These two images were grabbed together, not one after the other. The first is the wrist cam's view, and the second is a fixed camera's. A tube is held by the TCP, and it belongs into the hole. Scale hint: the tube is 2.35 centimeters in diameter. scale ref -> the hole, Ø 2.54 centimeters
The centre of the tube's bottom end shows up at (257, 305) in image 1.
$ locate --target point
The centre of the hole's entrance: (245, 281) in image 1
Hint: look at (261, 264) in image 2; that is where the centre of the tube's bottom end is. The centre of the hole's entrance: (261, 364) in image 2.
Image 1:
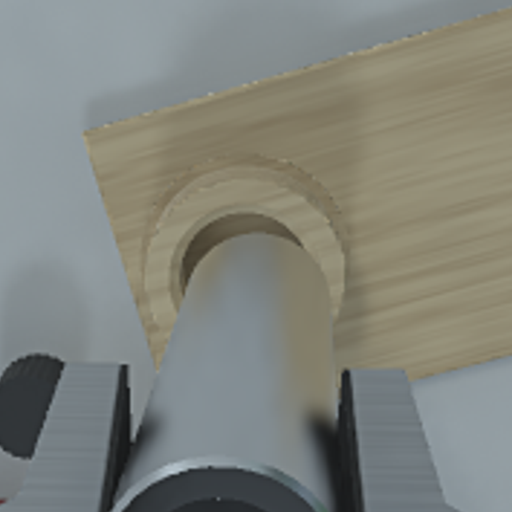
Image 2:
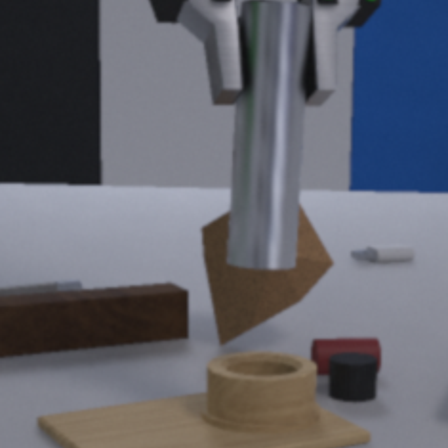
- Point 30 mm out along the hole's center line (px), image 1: (245, 324)
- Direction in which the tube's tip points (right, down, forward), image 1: [0.07, -0.41, 0.91]
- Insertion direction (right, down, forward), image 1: [0.01, -0.38, 0.92]
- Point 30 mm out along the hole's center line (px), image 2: (262, 281)
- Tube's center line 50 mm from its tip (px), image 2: (269, 116)
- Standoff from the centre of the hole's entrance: 36.9 mm
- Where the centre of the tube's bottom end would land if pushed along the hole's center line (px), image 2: (259, 368)
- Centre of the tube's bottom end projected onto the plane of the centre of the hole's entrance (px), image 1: (255, 254)
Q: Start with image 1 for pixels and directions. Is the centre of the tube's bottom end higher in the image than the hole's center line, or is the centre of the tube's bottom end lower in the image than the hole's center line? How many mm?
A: Higher, 5.1 mm
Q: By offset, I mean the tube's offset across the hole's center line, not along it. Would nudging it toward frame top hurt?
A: Yes
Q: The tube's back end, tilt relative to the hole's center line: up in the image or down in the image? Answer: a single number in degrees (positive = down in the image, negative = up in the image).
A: 1
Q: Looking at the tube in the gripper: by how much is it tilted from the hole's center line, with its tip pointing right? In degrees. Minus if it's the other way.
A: 3
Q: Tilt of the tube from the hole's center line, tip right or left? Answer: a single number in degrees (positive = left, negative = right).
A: -3
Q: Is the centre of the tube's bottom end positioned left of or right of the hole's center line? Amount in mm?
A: Right, 1.9 mm
